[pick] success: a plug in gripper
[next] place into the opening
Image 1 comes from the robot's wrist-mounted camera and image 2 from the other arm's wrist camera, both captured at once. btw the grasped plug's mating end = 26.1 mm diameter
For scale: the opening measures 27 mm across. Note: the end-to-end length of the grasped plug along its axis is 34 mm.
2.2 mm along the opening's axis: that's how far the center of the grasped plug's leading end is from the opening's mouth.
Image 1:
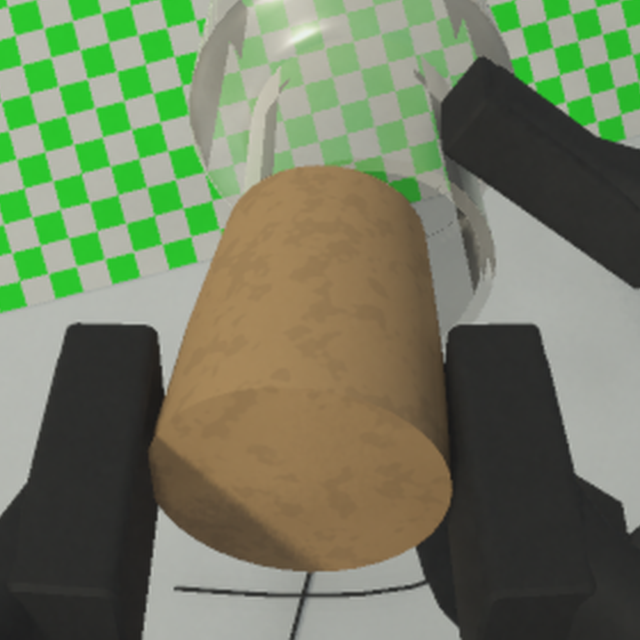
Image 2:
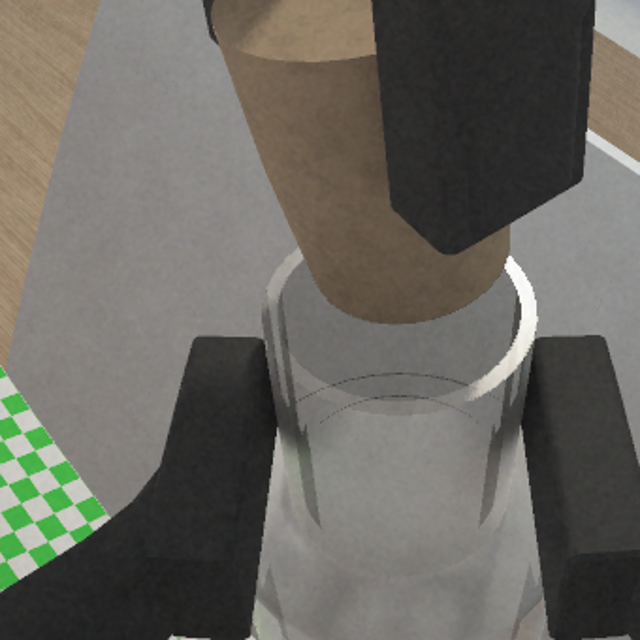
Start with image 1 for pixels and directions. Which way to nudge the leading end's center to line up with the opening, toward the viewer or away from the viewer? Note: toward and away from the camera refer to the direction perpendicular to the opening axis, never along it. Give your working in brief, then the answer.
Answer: Image 1: leading end at [325, 247], opening at [366, 272]
Image 2: leading end at [410, 249], opening at [399, 305]
Let g be the gap along the axis, d the offset away from image 1's camera, and s the offset to the right in image 1
s ≈ -4.5 mm
In image 1 it looks -3.2 mm out along the axis: 0.56 g + 0.83 d + 0.03 s = -3.2
In image 2 it looks 6.4 mm out along the axis: 0.69 g - 0.45 d - 0.56 s = 6.4
Solving: g = 2.2 mm, d = -5.2 mm
So: Away
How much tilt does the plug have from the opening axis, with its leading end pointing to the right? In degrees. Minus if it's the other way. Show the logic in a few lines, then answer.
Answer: Leading end at [325, 247]
30 mm back along its center line: [301, 453]
If it were straight, that would be at [328, 424]
The difference has a component of 28.7 px to the left
At about 10.95 px/mm, that's 28.7 / 10.95 = 2.6 mm
Its rear end leans asin(2.6 / 30) = 5° that way, so its leading end points to the right
So: 5
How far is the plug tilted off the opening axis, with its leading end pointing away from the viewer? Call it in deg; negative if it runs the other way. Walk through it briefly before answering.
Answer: If it were straight, the plug would be seen about 33° from end-on
It's seen about 40° from end-on
Its rear end leans 40 - 33 = 7° away from the viewer, so its leading end points toward the viewer
So: -7
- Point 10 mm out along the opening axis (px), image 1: [369, 323]
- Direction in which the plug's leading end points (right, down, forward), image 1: [0.11, -0.52, 0.85]
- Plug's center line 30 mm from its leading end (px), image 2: [363, 21]
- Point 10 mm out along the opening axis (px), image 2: [399, 238]
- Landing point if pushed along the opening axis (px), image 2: [410, 263]
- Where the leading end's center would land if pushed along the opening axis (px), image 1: [325, 236]
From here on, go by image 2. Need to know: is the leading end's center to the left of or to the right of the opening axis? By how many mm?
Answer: Right, 1.2 mm
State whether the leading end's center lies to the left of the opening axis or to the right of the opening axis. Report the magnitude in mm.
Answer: Right, 1.2 mm
